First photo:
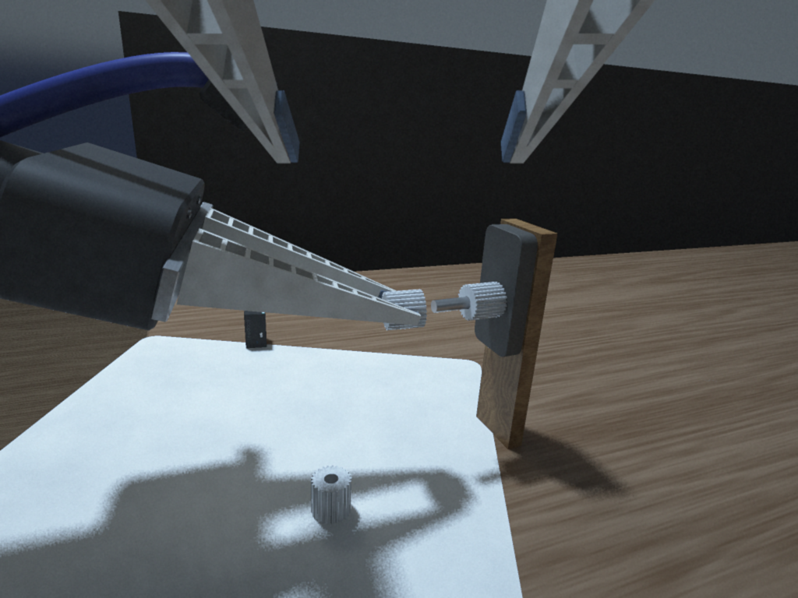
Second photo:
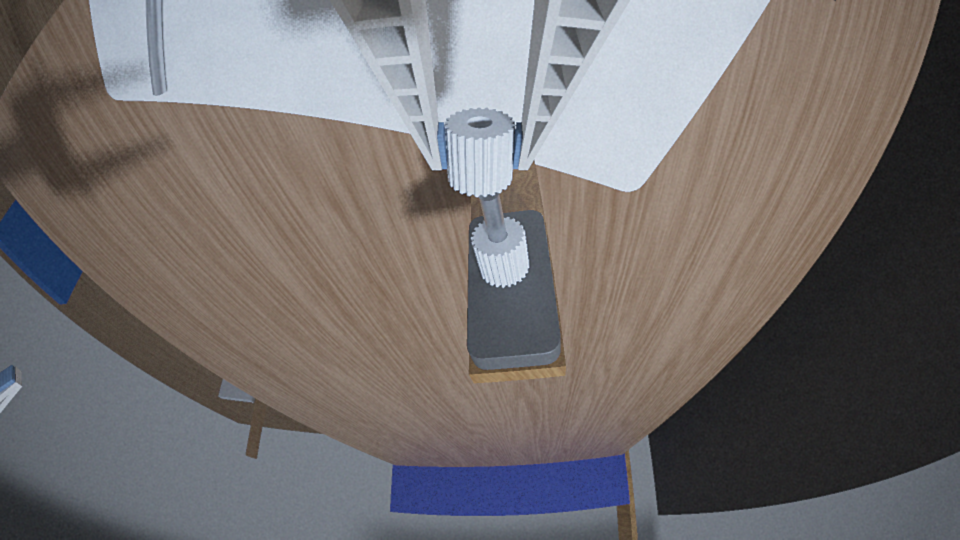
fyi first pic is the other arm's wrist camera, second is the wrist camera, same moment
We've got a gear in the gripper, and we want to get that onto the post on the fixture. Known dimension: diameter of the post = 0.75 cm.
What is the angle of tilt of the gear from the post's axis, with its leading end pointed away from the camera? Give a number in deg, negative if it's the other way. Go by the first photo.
-10
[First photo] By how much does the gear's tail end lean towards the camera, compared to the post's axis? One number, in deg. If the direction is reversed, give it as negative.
-10
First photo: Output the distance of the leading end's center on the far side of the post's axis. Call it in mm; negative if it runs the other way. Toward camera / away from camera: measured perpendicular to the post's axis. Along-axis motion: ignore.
-2
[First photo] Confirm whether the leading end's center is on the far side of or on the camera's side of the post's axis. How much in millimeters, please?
camera's side, 2 mm
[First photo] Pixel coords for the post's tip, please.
x=433, y=306
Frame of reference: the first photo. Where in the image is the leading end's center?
x=421, y=308
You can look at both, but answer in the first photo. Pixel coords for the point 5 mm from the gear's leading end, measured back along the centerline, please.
x=413, y=308
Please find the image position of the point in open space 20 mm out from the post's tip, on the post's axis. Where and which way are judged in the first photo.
x=402, y=310
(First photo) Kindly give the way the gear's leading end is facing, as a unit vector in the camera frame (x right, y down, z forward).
[0.97, -0.08, 0.22]
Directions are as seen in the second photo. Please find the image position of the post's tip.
x=488, y=193
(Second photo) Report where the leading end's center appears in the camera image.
x=479, y=176
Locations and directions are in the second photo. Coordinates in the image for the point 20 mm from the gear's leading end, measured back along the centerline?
x=479, y=125
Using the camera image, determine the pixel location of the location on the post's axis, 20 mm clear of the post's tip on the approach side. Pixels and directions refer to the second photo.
x=478, y=149
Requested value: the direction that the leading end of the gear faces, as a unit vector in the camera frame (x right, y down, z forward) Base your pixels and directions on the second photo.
[0.00, 0.64, 0.77]
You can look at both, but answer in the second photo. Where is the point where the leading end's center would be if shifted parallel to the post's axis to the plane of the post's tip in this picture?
x=484, y=195
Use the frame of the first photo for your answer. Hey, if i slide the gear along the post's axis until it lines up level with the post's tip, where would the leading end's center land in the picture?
x=435, y=306
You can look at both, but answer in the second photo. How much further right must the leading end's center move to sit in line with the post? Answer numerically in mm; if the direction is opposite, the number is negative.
2
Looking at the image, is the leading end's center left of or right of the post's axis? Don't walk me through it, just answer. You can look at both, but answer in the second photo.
left
